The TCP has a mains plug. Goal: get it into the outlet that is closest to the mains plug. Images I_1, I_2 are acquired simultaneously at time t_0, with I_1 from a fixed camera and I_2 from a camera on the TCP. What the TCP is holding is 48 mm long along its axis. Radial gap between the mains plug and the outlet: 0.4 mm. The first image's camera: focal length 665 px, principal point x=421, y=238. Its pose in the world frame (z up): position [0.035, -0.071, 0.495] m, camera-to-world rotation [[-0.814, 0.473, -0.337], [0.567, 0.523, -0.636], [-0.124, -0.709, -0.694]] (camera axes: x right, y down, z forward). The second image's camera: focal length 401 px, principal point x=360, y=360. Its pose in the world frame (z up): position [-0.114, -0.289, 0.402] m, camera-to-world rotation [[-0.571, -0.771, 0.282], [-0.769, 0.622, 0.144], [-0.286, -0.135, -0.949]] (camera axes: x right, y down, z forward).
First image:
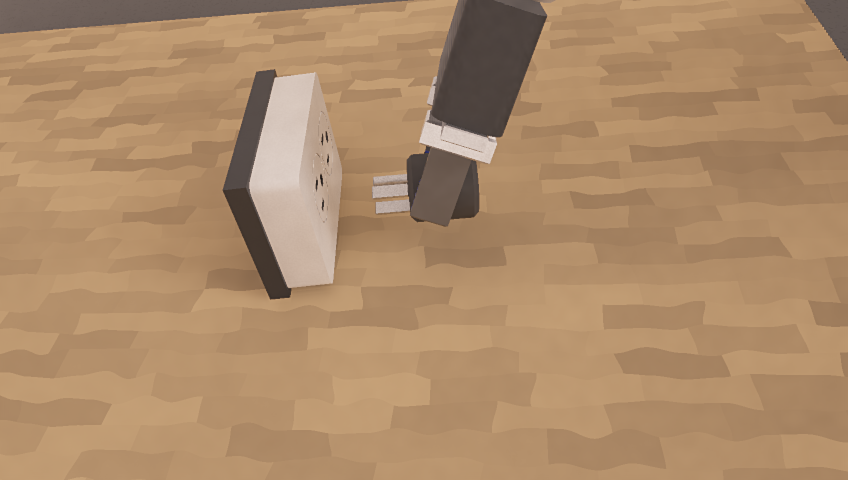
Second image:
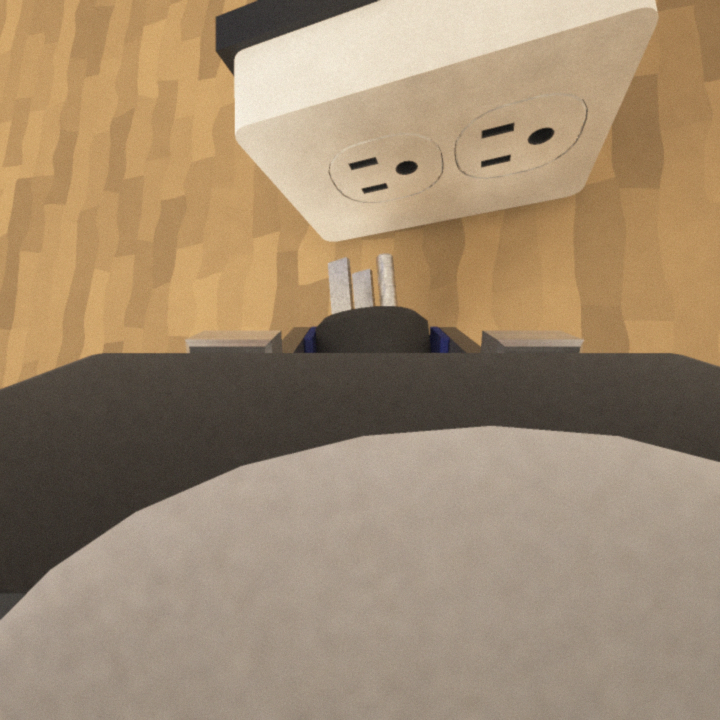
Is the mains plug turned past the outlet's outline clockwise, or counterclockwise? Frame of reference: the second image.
counterclockwise
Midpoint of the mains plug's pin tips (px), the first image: x=373, y=192
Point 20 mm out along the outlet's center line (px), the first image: x=362, y=182
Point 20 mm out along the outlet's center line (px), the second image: x=391, y=237
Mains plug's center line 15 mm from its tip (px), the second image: x=370, y=312
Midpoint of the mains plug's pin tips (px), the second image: x=365, y=261
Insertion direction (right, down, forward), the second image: [-0.06, -0.99, 0.16]
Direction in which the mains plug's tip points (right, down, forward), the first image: [-1.00, 0.08, 0.02]
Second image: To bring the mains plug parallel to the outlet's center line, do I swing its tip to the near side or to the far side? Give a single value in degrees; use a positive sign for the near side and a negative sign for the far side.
-3
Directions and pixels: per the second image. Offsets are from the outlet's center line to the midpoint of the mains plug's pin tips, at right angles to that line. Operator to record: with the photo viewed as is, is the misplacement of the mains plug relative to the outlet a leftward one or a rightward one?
Leftward
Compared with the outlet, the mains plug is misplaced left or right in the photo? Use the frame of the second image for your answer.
Left
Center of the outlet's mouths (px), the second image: x=386, y=172
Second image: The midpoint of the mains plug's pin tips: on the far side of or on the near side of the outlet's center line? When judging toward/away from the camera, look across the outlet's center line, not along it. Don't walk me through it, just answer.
Far side
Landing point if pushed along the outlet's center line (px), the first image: x=319, y=198
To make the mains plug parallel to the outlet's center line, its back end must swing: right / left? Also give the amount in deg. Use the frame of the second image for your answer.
1° left
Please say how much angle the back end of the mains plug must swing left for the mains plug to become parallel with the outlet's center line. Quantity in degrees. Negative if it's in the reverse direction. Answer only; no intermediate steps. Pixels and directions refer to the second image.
+1
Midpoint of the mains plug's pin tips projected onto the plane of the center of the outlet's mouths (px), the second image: x=360, y=178
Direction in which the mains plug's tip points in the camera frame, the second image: [-0.08, -0.99, 0.11]
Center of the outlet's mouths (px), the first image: x=320, y=187
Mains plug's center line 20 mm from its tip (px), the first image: x=416, y=188
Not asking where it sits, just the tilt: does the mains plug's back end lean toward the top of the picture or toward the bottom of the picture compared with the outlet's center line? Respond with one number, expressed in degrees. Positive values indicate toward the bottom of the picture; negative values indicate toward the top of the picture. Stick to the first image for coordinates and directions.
+2
